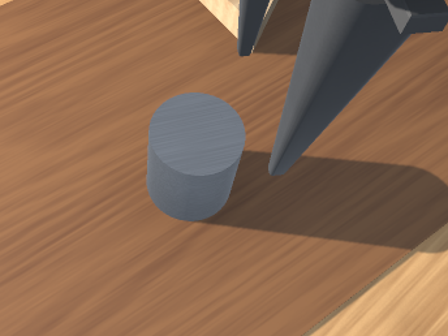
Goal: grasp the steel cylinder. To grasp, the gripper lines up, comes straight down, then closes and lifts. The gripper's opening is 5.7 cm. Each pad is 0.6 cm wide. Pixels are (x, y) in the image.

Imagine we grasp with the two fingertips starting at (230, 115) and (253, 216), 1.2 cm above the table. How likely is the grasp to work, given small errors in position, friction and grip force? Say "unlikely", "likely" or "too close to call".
unlikely
